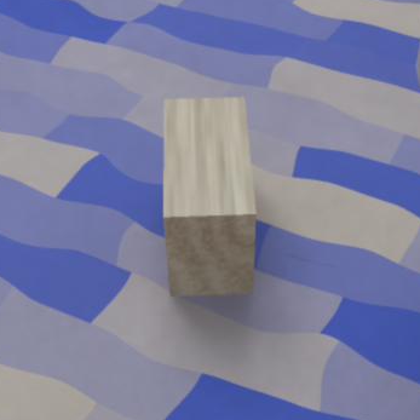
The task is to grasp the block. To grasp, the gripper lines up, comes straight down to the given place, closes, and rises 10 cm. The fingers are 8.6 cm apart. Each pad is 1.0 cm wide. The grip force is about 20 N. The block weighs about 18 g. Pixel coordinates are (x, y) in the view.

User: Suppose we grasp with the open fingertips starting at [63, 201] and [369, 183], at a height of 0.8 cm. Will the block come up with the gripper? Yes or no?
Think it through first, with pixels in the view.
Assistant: Way in: clear.
The fingers overlap it by 2.1 cm from their tips.
Width at the pads: 2.2 cm
Once gripped, the pads press on it head-on.
Weight: about 18 g
Center of mass: [207, 195], 0.7 cm horizontally from the middle of where it's gripped
The pads can hold that.
Answer: Yes
